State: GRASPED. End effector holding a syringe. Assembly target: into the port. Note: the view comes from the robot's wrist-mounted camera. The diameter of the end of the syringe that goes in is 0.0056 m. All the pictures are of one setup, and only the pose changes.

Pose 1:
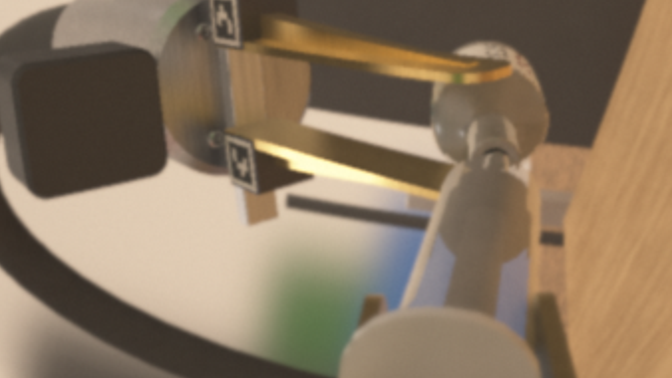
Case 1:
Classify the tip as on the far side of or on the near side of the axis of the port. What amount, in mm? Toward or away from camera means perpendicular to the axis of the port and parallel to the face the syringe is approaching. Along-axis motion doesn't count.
near side, 3.0 mm

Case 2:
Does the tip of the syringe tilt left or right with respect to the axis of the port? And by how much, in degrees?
right, 6°
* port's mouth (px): (495, 161)
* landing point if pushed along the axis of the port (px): (494, 147)

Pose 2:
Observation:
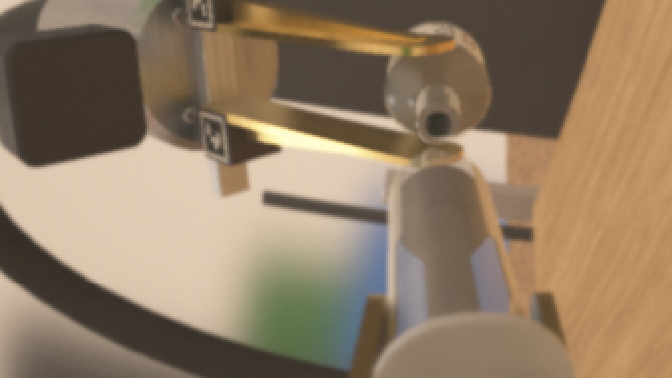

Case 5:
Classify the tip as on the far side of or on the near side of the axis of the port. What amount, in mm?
near side, 2.9 mm

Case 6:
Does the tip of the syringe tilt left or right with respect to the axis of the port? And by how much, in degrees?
left, 2°

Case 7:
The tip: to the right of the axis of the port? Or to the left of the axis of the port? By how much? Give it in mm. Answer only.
left, 1.1 mm
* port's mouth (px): (438, 124)
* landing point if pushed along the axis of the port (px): (433, 112)
